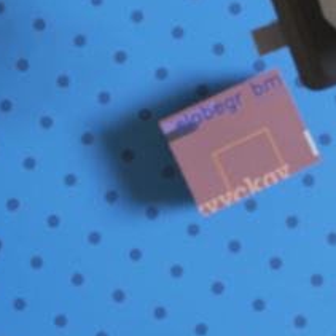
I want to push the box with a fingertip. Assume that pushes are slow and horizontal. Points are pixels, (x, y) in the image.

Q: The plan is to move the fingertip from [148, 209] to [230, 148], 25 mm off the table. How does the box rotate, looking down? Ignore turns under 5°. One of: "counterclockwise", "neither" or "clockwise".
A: neither
